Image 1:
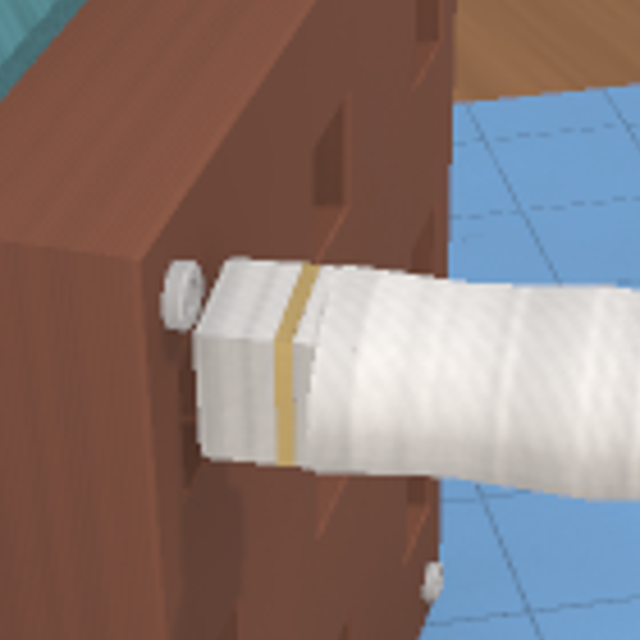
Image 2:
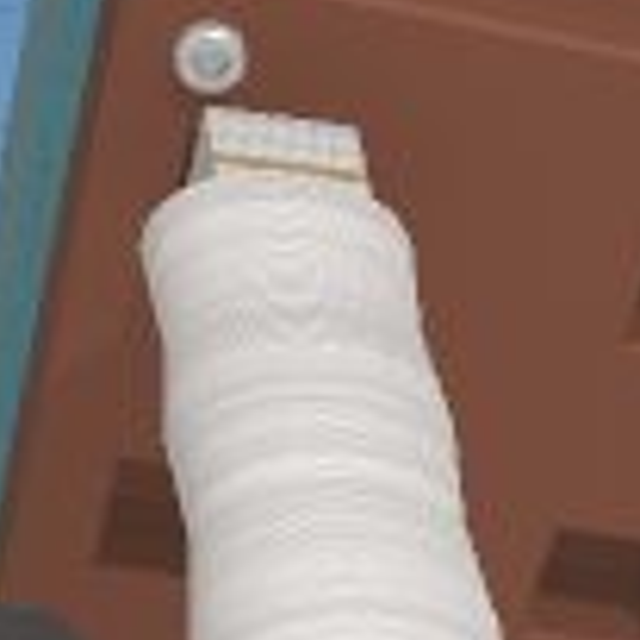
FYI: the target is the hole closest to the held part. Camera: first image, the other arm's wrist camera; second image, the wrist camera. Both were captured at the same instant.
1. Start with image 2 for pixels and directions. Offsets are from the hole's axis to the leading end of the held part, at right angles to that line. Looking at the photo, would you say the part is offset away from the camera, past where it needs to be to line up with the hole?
No
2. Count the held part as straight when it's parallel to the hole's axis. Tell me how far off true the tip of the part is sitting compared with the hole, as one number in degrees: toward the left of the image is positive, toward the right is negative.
5°
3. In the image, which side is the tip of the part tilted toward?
Left
